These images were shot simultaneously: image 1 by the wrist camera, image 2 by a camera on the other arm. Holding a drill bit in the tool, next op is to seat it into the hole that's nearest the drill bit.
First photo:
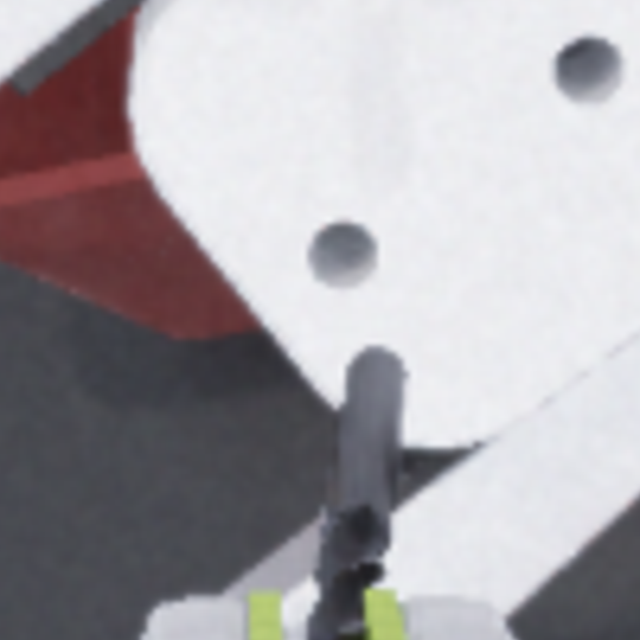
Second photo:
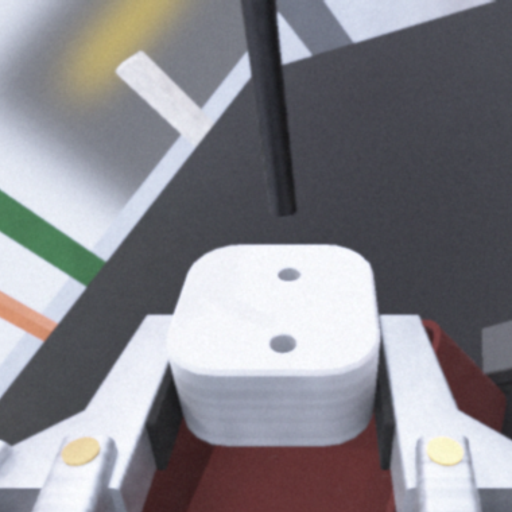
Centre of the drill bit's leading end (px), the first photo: (377, 373)
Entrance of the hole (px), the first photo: (343, 256)
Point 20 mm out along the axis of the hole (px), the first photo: (361, 349)
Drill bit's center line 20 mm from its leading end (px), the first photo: (361, 493)
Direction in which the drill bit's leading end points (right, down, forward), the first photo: [0.12, -0.18, 0.98]
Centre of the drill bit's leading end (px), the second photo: (283, 212)
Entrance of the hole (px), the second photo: (283, 342)
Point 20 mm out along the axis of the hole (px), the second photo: (275, 223)
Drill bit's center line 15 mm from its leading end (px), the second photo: (268, 86)
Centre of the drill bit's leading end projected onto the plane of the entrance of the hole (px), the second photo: (290, 342)
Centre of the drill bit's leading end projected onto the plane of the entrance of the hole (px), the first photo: (355, 270)

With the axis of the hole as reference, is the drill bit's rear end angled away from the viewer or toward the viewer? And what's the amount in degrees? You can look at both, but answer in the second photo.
4° toward

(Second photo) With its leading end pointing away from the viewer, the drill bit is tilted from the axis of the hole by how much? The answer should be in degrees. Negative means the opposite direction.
+4

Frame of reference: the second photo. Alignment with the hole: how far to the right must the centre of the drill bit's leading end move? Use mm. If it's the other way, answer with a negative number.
-1.1

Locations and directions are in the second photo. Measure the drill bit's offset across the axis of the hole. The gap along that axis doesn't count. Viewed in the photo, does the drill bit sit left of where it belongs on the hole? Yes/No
No

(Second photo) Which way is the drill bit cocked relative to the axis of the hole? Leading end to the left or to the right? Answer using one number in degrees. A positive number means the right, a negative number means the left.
+3

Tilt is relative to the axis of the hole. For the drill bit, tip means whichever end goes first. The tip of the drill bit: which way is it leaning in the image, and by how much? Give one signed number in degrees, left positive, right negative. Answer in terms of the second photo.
-3°
